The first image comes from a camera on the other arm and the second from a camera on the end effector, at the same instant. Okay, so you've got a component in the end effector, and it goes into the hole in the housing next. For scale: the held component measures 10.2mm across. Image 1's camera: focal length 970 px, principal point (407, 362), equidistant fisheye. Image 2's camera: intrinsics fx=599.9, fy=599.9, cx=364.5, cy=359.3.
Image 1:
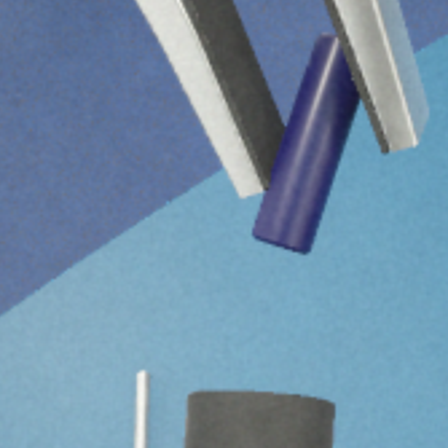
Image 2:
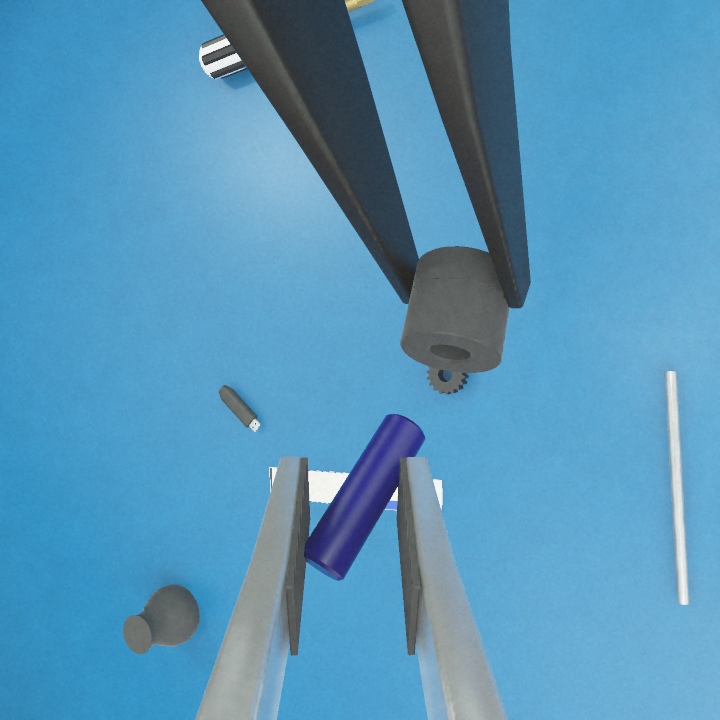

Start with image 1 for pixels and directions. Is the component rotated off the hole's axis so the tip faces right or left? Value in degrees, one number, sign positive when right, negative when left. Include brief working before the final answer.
Tip at (279, 247)
30 mm back along its center line: (336, 73)
If it were straight, that would be at (294, 79)
The difference has a component of 40.6 px right
At about 5.97 px/mm, that's 40.6 / 5.97 = 6.8 mm
Its rear end leans asin(6.8 / 30) = 13° that way, so its tip points left
Final answer: -13

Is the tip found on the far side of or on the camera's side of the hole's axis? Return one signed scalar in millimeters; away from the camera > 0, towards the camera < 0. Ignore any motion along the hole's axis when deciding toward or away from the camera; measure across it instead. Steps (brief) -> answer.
Image 1: tip at (279, 247), hole at (261, 399)
Image 2: tip at (406, 425), hole at (449, 354)
Let g be the gap along the axis, d the offset away from image 1's camera, and s the offset to the right in image 1
s ≈ 1.2 mm
In image 1 it looks 24.8 mm out along the axis: 1.0 g - 0.1 d = 24.8
In image 2 it looks 17.3 mm out along the axis: 0.93 g + 0.34 d + 0.14 s = 17.3
Solving: g = 23.4 mm, d = -13.7 mm
Final answer: -13.7

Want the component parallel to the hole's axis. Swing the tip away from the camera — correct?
No
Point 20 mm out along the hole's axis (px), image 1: (269, 286)
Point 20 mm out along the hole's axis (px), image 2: (435, 430)
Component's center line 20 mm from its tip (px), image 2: (359, 502)
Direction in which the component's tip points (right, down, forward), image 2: [0.51, -0.75, 0.41]
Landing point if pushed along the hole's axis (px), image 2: (425, 330)
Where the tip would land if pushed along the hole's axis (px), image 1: (269, 390)

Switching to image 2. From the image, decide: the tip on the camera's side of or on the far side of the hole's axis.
Camera's side

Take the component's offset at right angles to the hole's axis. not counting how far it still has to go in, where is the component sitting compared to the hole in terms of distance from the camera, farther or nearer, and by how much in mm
nearer, 12.4 mm
